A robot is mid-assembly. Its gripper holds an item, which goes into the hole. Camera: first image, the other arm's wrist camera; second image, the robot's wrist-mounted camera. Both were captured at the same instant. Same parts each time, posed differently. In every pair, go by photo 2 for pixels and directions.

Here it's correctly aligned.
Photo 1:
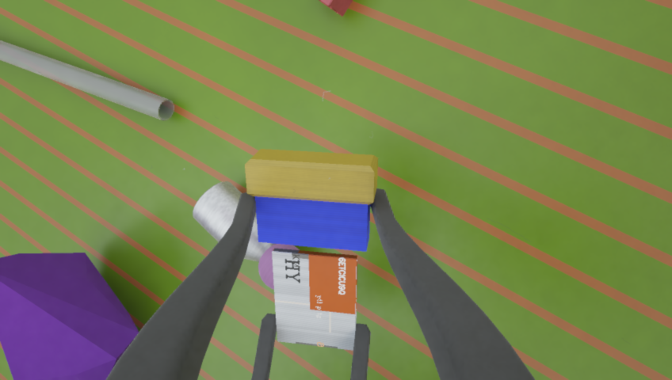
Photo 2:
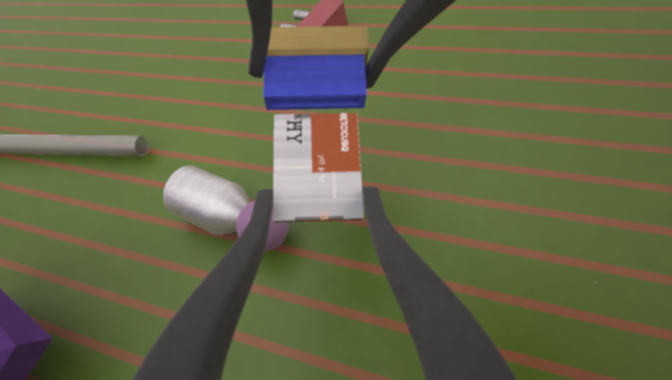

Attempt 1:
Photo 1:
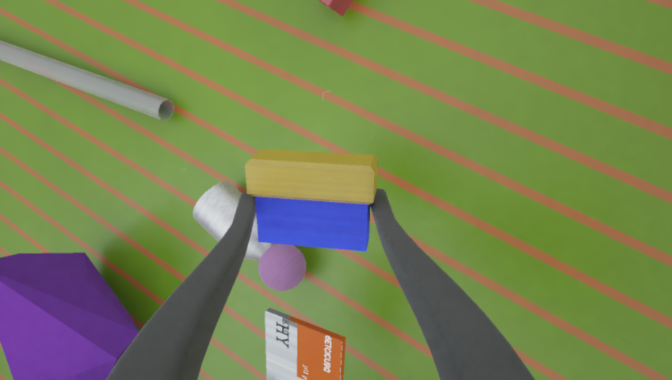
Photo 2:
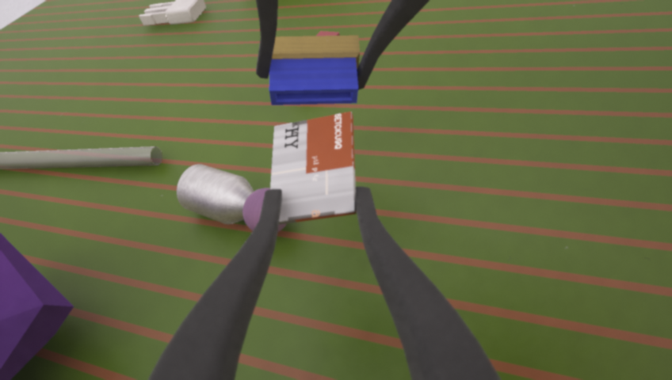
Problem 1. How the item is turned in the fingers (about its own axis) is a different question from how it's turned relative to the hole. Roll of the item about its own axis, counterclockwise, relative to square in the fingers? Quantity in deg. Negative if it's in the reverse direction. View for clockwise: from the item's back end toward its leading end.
+18
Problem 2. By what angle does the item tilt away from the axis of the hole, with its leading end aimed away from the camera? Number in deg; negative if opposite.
0
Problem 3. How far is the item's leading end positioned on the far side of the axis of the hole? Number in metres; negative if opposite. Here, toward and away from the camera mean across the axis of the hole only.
-0.0123
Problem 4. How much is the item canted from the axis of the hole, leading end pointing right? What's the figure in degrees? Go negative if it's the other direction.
+2
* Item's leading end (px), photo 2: (313, 120)

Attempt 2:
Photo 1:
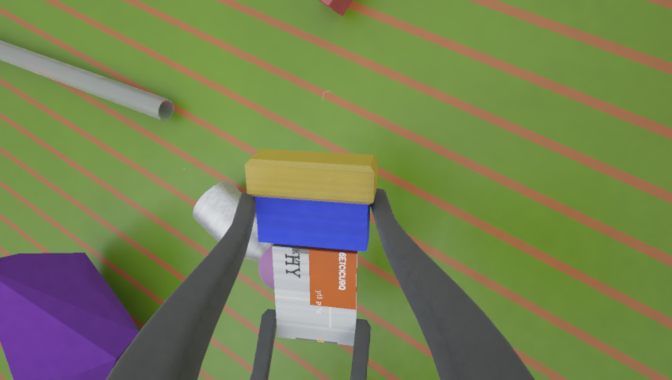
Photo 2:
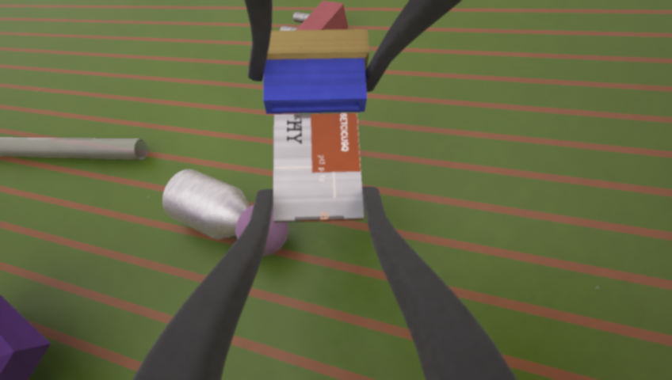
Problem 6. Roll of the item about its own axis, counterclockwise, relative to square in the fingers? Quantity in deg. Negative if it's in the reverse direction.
0
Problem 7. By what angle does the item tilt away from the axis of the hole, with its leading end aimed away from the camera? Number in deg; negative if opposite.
0
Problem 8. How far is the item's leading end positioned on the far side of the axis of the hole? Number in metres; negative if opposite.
+0.0003
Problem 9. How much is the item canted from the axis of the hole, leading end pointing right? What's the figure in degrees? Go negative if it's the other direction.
0
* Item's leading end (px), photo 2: (315, 115)

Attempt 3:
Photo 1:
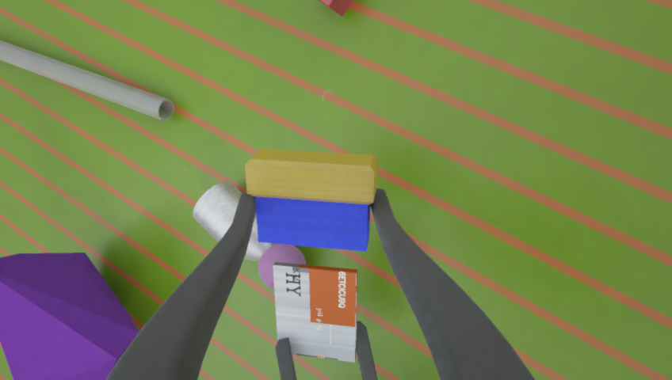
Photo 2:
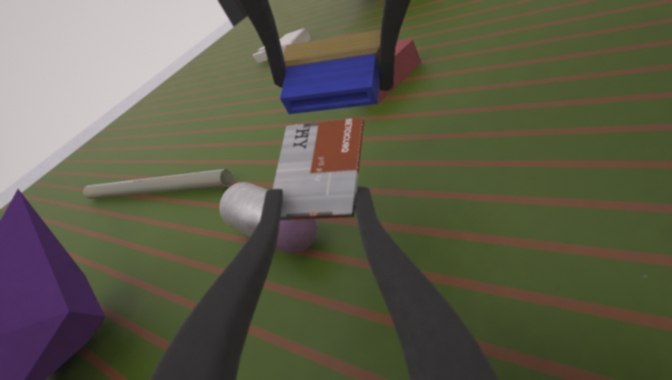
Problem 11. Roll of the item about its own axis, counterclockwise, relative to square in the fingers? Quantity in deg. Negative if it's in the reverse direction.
+18
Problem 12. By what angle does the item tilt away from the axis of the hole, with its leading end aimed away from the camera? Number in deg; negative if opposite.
0
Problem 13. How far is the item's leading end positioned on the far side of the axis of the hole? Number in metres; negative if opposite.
0.0000
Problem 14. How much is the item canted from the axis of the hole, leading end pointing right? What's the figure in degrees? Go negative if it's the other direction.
0
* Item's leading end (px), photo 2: (324, 123)
